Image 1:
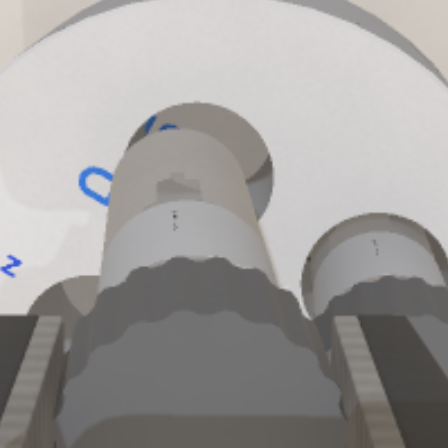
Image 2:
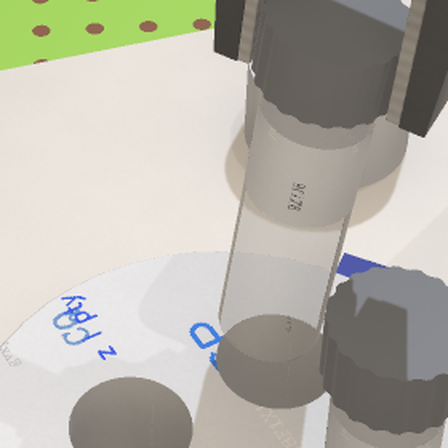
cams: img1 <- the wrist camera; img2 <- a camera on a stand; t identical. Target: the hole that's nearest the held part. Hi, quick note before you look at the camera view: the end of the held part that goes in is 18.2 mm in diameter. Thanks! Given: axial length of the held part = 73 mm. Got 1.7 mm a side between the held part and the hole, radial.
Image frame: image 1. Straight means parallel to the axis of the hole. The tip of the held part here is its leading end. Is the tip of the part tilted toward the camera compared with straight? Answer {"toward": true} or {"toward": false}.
{"toward": false}

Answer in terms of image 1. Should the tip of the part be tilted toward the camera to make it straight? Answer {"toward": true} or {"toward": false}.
{"toward": true}

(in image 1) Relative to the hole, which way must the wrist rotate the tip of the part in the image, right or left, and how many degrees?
Right, 6 degrees

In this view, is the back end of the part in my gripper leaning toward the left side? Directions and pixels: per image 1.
No
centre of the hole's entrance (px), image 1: (197, 177)
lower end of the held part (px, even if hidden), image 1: (178, 193)
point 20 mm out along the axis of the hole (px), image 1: (186, 218)
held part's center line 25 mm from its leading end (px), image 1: (183, 251)
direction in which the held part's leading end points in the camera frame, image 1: [-0.04, -0.32, 0.95]
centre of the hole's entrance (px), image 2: (276, 360)
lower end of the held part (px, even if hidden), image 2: (268, 323)
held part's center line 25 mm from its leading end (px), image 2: (290, 230)
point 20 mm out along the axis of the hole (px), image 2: (282, 283)
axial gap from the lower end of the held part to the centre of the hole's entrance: 8.5 mm
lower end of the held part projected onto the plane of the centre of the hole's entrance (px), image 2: (266, 355)
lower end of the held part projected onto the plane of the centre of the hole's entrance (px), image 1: (183, 177)

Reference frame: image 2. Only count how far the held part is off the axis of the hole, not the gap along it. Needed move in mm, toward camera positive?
0.8 mm

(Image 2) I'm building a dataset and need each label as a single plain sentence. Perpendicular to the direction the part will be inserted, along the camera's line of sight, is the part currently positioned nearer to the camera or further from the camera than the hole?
It is positioned further from the camera.

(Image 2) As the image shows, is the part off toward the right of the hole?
No

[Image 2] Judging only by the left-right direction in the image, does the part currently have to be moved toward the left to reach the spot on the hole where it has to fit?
No
